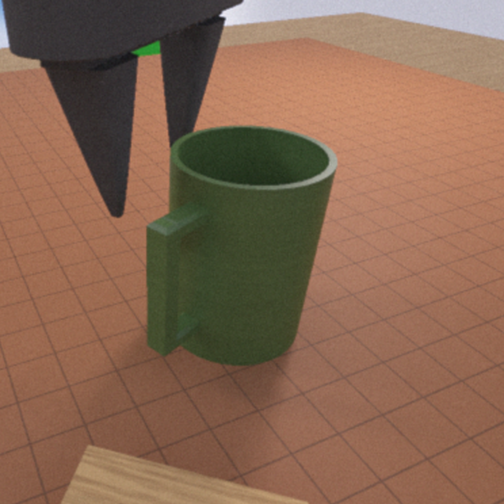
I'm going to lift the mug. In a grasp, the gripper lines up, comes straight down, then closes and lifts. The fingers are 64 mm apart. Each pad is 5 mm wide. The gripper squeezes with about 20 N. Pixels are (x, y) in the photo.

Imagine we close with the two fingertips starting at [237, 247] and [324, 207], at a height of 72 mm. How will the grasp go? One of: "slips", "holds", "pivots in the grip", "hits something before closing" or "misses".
hits something before closing
